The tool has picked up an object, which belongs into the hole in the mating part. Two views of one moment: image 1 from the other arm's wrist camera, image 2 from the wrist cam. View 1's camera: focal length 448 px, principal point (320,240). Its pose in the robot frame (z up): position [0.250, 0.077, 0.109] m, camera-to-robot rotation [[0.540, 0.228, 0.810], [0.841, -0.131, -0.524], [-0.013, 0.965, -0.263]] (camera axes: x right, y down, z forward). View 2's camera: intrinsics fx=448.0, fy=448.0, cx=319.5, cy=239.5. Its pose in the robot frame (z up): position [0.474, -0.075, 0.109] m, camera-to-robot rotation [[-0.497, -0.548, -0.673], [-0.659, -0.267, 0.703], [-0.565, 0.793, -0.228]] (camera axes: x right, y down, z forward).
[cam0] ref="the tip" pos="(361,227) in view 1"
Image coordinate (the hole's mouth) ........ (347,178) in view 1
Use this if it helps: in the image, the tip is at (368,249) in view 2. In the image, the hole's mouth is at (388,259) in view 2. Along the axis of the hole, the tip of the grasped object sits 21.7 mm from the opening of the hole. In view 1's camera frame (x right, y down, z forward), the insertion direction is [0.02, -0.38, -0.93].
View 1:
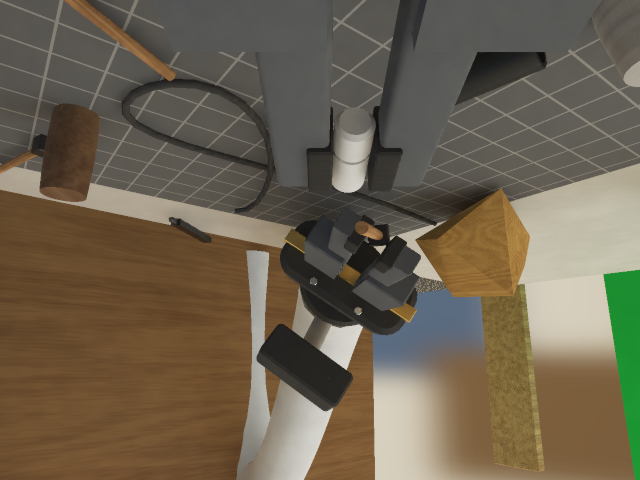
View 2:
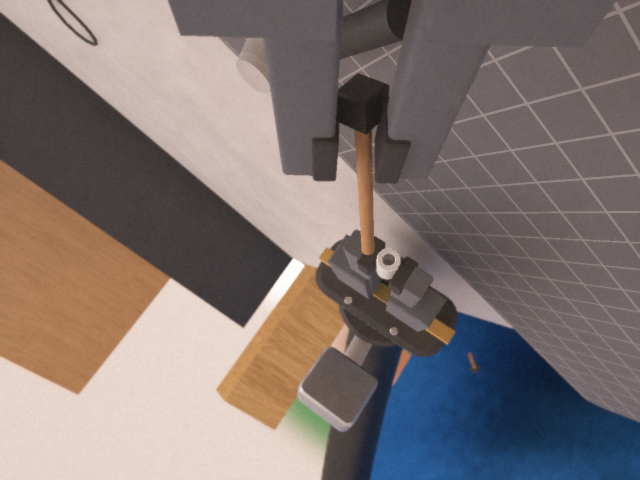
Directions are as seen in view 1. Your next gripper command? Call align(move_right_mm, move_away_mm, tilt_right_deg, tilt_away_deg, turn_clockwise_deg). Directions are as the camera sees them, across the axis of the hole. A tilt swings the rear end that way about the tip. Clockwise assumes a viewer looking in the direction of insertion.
align(-6.7, 3.3, -9, -22, 0)

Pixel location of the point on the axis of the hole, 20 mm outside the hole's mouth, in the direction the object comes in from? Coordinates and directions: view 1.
(342,211)

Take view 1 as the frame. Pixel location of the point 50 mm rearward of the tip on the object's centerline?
(377,234)

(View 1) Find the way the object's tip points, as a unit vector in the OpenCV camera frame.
[-0.22, -0.03, -0.97]

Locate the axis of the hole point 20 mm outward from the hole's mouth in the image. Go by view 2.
(390,249)

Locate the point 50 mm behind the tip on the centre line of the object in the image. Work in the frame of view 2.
(362,128)

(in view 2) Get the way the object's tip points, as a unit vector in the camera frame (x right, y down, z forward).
[0.11, 0.59, 0.80]

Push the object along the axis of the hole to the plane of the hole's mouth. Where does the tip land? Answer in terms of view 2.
(368,260)

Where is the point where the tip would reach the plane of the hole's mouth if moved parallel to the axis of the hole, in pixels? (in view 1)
(370,193)

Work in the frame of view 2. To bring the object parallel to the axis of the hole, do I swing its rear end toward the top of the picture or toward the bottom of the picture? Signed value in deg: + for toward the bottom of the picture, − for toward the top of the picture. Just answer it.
24

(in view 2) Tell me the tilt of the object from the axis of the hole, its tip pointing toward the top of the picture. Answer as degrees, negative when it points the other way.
-24
